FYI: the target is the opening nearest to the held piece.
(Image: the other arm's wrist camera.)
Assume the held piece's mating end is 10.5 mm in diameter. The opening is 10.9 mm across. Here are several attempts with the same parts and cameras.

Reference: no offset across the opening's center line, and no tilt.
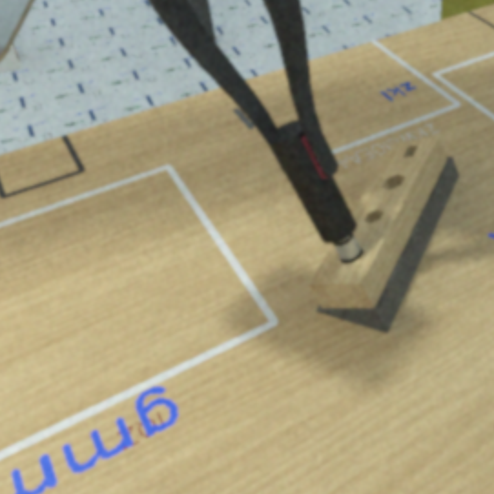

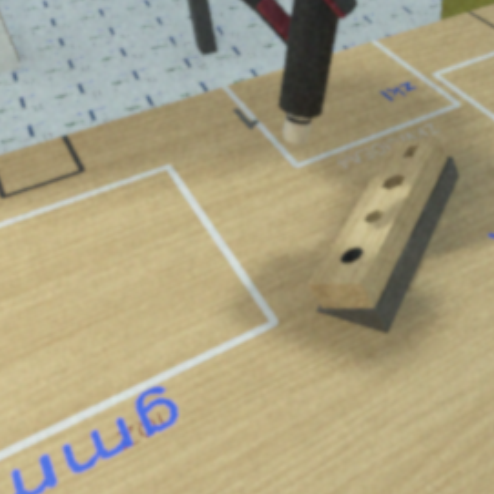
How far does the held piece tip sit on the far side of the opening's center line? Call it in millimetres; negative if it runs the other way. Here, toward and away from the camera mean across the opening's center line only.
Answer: 1

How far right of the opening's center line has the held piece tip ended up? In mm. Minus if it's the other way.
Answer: 2

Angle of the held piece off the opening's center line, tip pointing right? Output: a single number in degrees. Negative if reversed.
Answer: -33
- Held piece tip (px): (295, 138)
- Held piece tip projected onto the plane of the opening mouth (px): (355, 252)
